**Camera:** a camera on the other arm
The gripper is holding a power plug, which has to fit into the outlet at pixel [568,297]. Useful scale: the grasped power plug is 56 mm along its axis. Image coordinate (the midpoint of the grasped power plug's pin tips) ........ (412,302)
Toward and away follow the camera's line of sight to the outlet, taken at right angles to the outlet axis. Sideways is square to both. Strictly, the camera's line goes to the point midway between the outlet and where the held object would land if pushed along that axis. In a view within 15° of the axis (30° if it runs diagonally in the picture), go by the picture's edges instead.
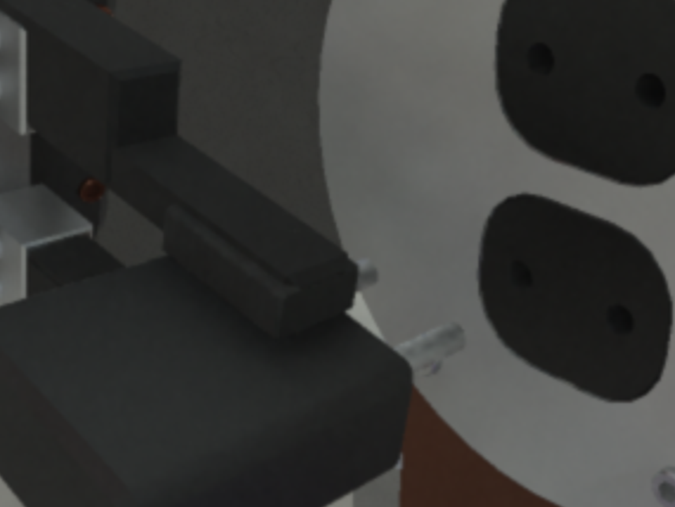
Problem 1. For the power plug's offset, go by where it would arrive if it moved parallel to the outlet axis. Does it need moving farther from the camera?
No.
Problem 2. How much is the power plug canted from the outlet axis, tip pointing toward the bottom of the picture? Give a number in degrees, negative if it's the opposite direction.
+1
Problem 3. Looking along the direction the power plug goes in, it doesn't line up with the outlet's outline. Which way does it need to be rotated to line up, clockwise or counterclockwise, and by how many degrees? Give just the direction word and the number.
counterclockwise 8
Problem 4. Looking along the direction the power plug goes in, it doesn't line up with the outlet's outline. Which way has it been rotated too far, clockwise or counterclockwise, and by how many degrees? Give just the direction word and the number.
clockwise 8
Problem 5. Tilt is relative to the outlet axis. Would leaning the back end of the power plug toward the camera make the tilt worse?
No
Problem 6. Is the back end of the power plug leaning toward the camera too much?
No
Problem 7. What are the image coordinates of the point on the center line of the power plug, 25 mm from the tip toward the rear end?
(271,362)
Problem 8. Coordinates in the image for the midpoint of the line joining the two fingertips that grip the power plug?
(308,384)
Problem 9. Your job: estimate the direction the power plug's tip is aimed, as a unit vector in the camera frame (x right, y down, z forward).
[0.64, -0.22, 0.74]
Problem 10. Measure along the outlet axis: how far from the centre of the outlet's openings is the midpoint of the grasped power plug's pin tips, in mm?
17.0 mm
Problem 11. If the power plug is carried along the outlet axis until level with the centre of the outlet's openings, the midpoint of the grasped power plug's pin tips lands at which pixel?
(488,268)
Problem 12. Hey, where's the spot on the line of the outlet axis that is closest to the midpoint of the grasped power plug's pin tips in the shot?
(495,336)
